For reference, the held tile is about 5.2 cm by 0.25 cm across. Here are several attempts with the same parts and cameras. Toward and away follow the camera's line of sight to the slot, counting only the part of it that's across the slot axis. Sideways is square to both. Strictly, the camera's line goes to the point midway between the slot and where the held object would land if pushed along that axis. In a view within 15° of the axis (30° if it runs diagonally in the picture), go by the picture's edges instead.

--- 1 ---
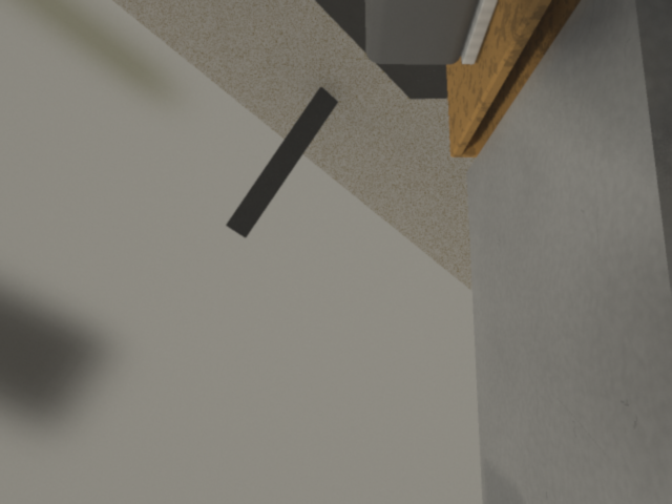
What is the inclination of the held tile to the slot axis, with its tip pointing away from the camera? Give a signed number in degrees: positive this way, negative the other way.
0

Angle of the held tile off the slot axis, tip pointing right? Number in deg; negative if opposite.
0

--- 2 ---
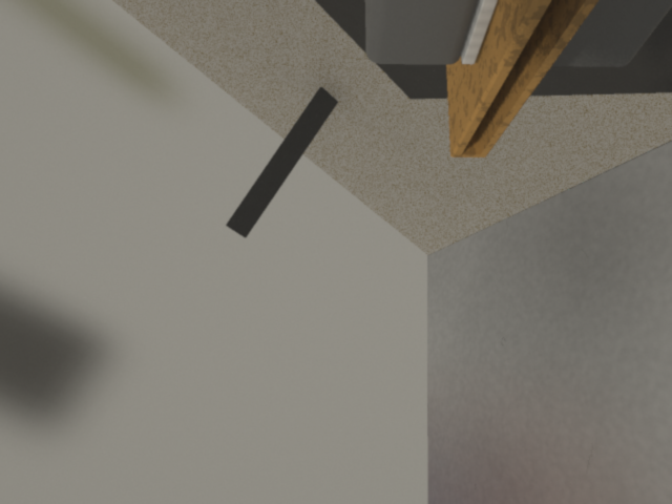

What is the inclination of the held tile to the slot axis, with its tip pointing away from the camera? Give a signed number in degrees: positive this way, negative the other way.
+9

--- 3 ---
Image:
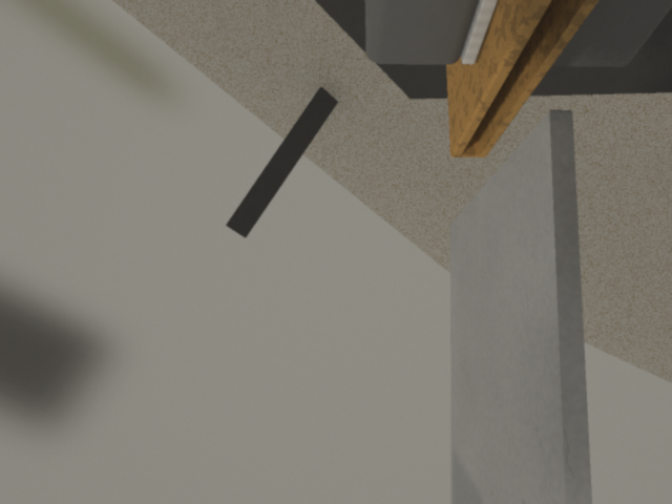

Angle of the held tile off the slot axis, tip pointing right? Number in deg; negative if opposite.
+2

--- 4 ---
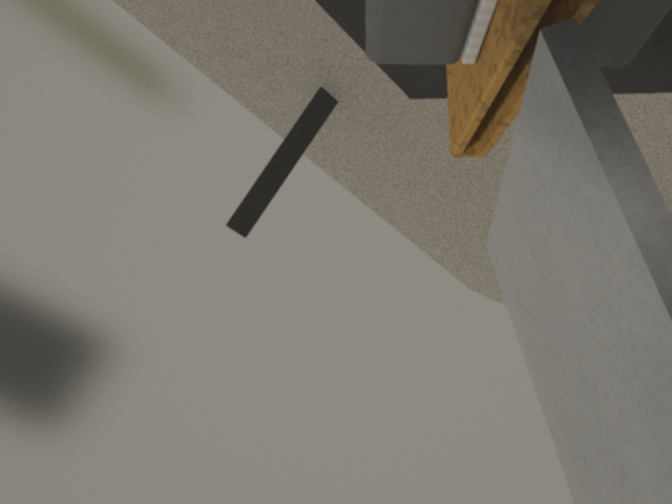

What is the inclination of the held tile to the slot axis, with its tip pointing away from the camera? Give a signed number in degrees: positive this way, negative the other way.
+4

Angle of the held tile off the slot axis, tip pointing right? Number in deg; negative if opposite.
-15
